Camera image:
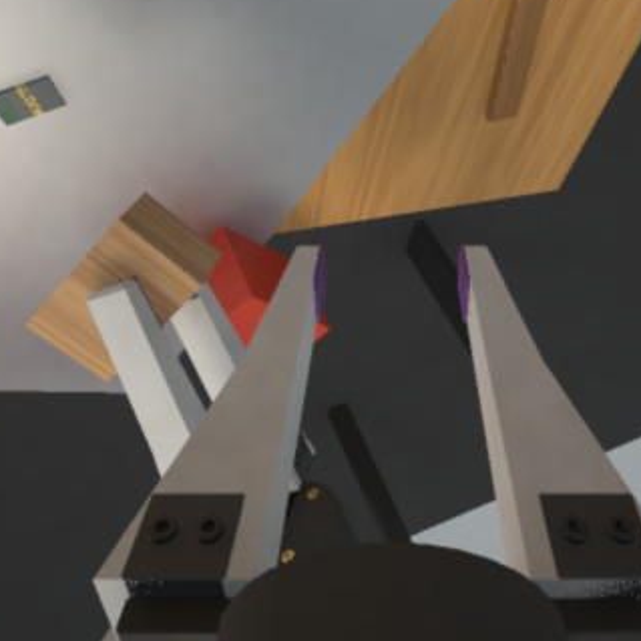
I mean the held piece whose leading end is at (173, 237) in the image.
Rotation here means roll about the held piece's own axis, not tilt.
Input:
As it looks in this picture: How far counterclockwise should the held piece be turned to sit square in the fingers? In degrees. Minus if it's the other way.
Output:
-9.5
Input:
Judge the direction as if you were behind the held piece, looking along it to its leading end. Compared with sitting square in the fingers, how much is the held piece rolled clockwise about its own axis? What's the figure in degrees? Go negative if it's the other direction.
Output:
9.5
